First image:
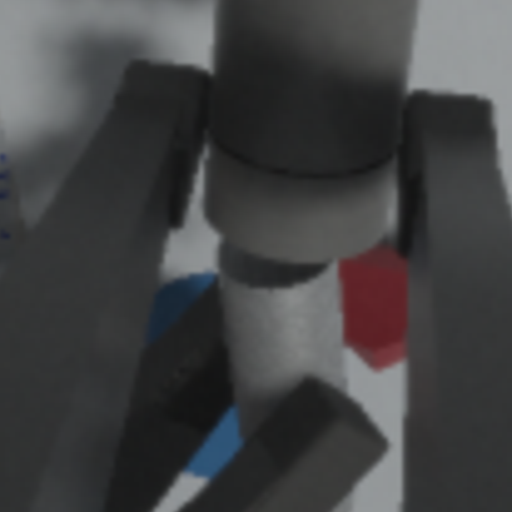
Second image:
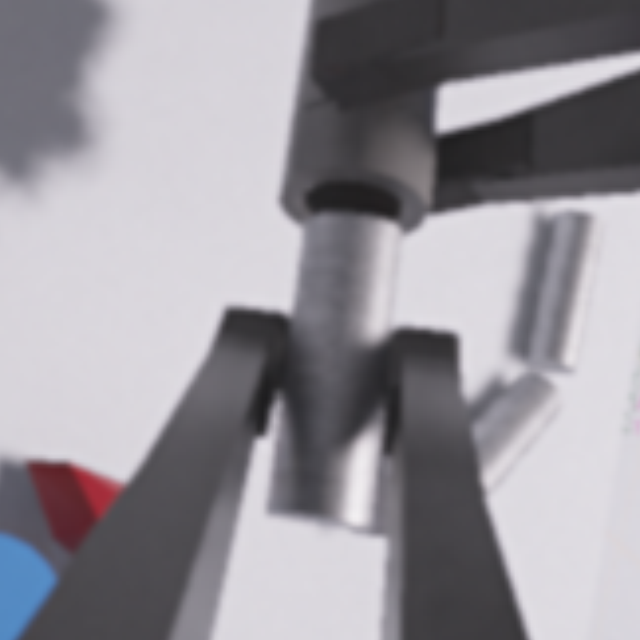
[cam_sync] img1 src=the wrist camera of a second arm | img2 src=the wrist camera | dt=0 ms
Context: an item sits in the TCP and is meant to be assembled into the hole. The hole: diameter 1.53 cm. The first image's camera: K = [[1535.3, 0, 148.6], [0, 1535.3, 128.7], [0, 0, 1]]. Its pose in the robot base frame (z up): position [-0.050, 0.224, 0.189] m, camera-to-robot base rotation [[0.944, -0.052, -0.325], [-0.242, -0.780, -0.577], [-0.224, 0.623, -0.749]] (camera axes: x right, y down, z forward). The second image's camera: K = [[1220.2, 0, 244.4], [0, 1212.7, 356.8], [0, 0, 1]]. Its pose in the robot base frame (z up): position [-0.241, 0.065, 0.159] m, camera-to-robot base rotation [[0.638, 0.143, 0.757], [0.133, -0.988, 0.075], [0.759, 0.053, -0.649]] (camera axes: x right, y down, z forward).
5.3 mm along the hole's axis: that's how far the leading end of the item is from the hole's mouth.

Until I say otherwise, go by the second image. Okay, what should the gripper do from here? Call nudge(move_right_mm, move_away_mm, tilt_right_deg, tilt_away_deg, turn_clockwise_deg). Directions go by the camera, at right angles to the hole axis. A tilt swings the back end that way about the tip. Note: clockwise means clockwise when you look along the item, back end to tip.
nudge(-0.4, 2.4, 0, -10, 0)
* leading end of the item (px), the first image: (276, 250)
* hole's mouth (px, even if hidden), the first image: (295, 209)
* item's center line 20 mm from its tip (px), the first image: (288, 371)
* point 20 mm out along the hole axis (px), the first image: (282, 340)
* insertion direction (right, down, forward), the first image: [0.04, -0.87, -0.49]
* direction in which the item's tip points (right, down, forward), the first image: [-0.13, -0.83, -0.54]
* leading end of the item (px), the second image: (352, 231)
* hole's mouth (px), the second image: (352, 207)
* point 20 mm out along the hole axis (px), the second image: (336, 327)
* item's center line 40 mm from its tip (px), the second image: (319, 498)
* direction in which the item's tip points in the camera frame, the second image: [0.13, -0.97, 0.20]
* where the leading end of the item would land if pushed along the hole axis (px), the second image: (356, 200)
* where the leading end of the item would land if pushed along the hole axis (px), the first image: (279, 214)
